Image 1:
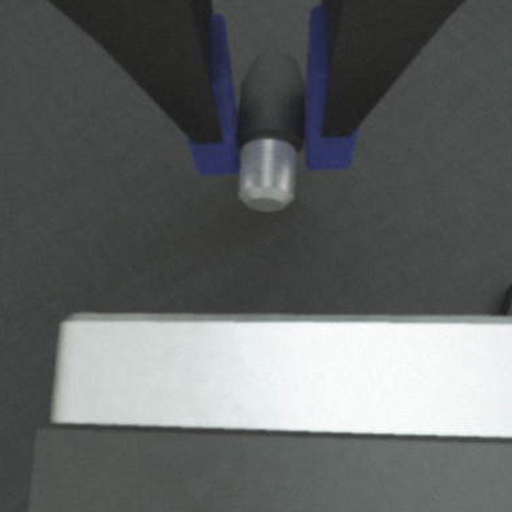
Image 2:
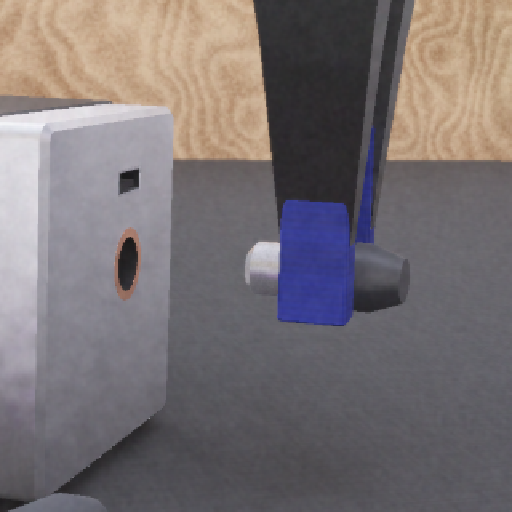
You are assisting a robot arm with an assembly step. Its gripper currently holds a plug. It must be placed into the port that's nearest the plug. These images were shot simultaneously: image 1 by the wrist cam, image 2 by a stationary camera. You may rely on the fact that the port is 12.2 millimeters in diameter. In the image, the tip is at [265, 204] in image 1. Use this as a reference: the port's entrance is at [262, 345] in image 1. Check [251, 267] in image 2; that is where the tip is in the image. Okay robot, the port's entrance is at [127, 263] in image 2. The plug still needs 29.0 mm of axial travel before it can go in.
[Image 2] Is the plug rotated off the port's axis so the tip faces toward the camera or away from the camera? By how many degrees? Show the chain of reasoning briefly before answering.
Tip at [251, 267]
30 mm back along its center line: [384, 279]
If it were straight, that would be at [386, 278]
The difference has a component of 1.6 px toward the camera
At about 0.79 px/mm, that's 1.6 / 0.79 = 2.0 mm
Its tail end leans asin(2.0 / 30) = 4° that way, so its tip points away from the camera
=> Away, 4°
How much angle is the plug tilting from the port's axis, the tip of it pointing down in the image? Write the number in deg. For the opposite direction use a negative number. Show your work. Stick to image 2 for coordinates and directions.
Tip at [251, 267]
30 mm back along its center line: [384, 279]
If it were straight, that would be at [386, 278]
The difference has a component of 1.3 px down in the image
At about 4.71 px/mm, that's 1.3 / 4.71 = 0.3 mm
Its tail end leans asin(0.3 / 30) = 1° that way, so its tip points up in the image
=> -1
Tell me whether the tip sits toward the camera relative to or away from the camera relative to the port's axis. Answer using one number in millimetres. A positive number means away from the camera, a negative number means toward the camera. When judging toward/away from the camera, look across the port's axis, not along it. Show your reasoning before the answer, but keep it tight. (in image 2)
Image 2: tip at [251, 267], port at [127, 263]
Image 1: tip at [265, 204], port at [262, 345]
Let g be the gap along the axis, d the offset away from image 2's camera, and s the offset downward in image 2
s ≈ -1.6 mm
In image 2 it looks 26.9 mm out along the axis: 0.94 g + 0.35 d = 26.9
In image 1 it looks 0.7 mm across the axis (right is positive): -0.98 d + 0.21 s = 0.7
Solving: g = 29.0 mm, d = -1.1 mm
=> -1.1
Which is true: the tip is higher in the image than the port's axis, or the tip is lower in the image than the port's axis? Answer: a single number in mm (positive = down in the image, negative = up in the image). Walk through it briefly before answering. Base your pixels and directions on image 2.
Tip at [251, 267], port at [127, 263]
Gap along the axis ≈ 29.0 mm
Pushed straight in, it lands at [126, 256]
Its miss has a component of 7.0 px up in the image
Scale that way ≈ 4.45 px/mm
Offset = 7.0 / 4.45 = 1.6 mm
=> -1.6
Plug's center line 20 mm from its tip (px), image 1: [271, 119]
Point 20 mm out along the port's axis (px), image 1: [262, 248]
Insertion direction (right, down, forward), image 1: [-0.03, 0.95, -0.32]
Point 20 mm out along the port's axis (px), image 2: [212, 271]
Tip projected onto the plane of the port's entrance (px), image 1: [266, 344]
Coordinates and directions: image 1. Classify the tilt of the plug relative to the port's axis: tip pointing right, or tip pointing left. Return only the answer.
Left
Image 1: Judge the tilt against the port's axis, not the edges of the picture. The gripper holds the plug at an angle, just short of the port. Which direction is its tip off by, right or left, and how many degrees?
Left, 4 degrees
